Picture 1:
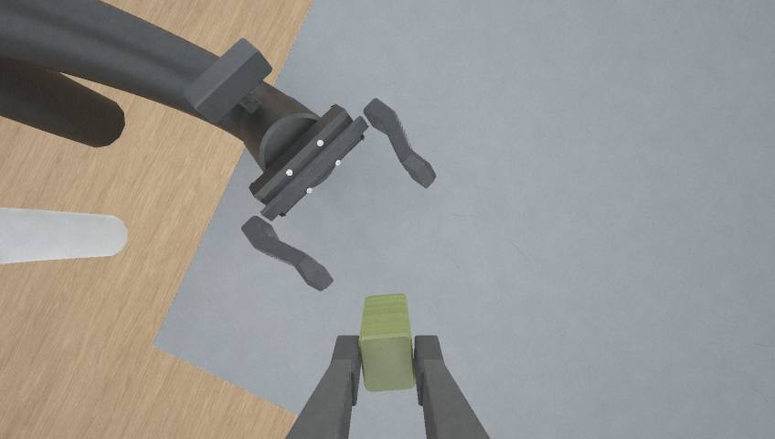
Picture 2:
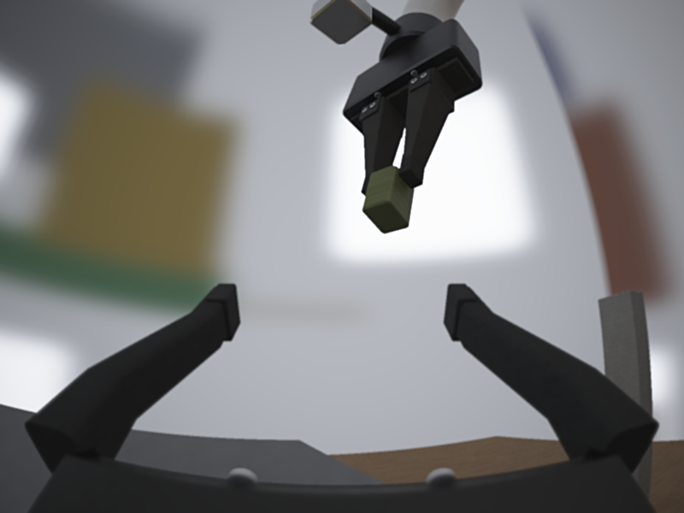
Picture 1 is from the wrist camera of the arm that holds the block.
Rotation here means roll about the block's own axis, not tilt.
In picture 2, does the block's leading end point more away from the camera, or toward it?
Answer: toward
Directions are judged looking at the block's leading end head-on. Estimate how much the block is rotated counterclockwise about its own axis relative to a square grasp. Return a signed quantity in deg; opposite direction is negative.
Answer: -5.7
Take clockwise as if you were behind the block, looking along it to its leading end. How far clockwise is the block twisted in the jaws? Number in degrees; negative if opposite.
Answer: -5.7
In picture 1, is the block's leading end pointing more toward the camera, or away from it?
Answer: away
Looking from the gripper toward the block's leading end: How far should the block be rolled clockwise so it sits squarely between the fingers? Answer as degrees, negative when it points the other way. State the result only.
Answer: +5.7
